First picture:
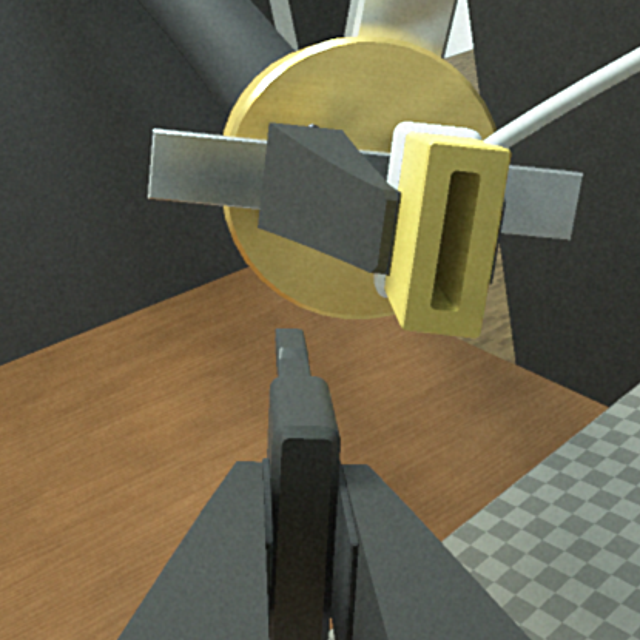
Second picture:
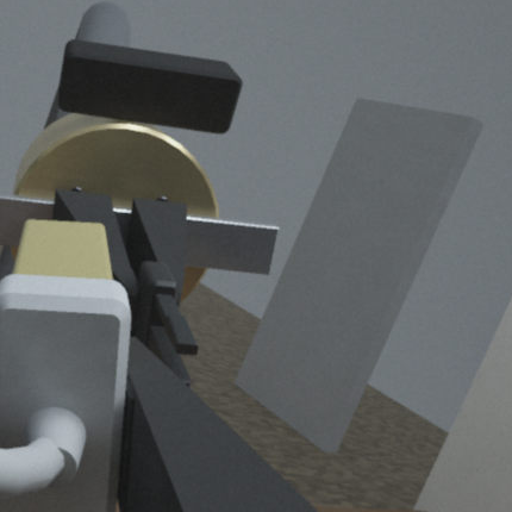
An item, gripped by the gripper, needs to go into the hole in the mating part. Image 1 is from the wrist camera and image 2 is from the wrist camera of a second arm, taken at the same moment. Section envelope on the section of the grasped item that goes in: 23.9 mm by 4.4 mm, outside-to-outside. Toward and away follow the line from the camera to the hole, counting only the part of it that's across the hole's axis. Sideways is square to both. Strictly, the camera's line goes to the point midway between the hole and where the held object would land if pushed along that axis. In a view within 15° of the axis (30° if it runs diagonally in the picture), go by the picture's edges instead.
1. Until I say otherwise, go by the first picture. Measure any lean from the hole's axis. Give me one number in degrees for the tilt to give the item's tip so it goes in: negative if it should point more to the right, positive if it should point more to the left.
-2°

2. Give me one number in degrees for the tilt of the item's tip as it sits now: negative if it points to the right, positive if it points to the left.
+2°

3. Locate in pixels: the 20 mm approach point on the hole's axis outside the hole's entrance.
(481, 267)

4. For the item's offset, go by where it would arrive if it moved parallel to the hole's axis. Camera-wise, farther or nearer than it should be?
Farther

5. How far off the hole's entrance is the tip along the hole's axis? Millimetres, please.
15.9 mm

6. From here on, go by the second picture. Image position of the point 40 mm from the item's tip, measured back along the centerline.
(148, 312)

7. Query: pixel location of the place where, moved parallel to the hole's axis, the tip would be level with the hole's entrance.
(193, 438)

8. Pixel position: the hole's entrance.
(60, 309)

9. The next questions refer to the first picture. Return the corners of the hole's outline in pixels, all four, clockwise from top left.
(451, 169), (481, 173), (458, 312), (429, 309)

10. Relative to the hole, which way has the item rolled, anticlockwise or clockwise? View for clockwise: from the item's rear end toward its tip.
anticlockwise

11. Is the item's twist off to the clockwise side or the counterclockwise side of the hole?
counterclockwise

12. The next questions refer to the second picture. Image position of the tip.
(180, 390)

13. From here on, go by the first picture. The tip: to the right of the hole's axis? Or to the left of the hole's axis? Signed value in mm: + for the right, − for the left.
-34.4

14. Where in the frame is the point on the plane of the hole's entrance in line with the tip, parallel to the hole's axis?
(287, 359)

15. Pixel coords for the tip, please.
(286, 392)

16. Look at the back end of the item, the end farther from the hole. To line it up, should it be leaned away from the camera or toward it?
Toward it

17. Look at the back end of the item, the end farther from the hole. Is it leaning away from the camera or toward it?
Away

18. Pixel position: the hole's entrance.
(455, 242)

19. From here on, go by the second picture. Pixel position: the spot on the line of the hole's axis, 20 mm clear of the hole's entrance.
(62, 268)
